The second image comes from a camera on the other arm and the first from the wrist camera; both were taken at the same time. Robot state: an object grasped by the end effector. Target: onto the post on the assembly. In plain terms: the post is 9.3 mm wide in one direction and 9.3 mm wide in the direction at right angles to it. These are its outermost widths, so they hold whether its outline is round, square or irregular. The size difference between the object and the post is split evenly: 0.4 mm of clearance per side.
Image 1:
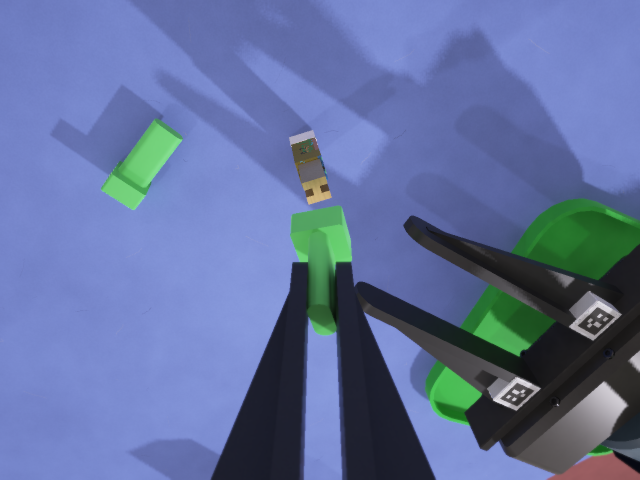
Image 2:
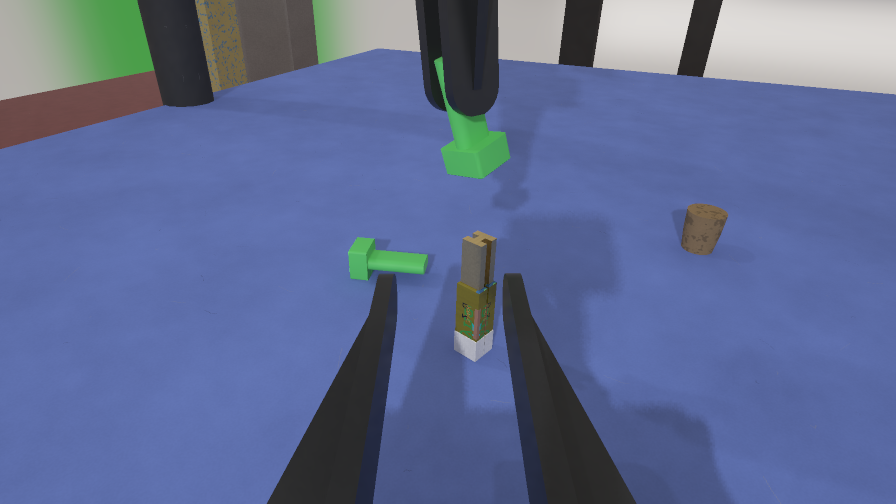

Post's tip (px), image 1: (316, 190)
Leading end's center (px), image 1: (321, 227)
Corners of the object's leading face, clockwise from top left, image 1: (290, 213), (341, 204), (351, 241), (303, 249)
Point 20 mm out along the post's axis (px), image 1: (323, 213)
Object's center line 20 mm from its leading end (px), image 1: (321, 271)
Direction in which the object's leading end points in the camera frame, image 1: [0.00, -0.68, 0.73]
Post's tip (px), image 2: (479, 238)
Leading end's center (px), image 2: (478, 166)
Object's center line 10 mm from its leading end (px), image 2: (472, 139)
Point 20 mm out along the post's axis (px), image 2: (482, 189)
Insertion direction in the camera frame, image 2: [-0.02, 0.87, 0.50]
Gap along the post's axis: 28.6 mm
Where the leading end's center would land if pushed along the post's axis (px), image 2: (474, 237)
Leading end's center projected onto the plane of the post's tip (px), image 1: (312, 193)
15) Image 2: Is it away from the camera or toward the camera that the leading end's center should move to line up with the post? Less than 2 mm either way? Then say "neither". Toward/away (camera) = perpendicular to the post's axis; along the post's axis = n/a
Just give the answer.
neither
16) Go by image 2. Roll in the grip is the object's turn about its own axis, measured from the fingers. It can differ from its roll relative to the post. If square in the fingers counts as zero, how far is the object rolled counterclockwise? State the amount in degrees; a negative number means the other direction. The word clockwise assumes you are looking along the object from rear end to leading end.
13
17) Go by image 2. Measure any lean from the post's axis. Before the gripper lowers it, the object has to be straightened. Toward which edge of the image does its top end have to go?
Right
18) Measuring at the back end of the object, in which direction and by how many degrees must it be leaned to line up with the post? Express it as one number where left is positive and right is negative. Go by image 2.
-15°
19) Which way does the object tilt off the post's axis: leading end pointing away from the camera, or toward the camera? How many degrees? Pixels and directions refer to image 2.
Away, 4°
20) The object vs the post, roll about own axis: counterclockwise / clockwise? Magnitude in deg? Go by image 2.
Clockwise, 1°
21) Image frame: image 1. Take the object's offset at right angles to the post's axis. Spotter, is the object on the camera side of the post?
No
